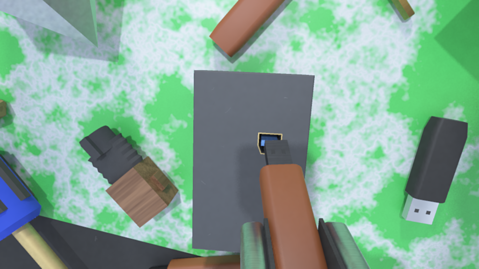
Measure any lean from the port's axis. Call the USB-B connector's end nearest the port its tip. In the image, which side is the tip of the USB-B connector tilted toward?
Left

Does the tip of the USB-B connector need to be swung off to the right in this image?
Yes.

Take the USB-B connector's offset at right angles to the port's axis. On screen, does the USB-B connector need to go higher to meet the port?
No

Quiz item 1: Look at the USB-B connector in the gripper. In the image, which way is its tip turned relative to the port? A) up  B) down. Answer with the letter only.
A

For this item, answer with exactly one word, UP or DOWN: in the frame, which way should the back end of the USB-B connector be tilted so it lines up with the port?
UP

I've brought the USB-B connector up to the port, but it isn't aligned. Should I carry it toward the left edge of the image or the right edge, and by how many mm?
The left edge, 2 mm
